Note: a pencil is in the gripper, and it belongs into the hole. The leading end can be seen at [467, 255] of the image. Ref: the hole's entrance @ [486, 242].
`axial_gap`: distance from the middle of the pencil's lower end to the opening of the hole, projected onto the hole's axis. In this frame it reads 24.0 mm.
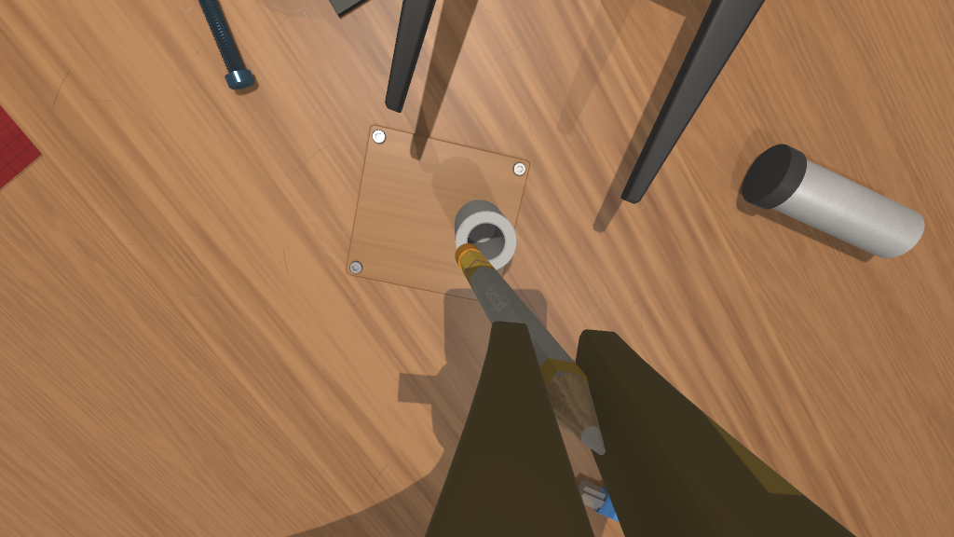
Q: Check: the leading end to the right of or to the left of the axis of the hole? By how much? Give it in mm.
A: 9.0 mm left

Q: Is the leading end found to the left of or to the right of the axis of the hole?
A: Left

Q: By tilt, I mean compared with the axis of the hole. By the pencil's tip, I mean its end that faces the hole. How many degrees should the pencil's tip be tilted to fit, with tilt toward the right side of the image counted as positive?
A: 5.9°

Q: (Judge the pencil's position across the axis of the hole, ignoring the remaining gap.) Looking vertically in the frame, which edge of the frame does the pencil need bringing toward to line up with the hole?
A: The top edge

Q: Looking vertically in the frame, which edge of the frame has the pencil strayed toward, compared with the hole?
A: The bottom edge
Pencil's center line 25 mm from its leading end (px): [477, 269]
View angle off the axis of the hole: 10.8 deg
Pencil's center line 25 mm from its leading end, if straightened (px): [469, 270]
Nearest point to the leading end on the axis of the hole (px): [490, 253]
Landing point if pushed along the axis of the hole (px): [465, 244]
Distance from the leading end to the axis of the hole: 9.1 mm
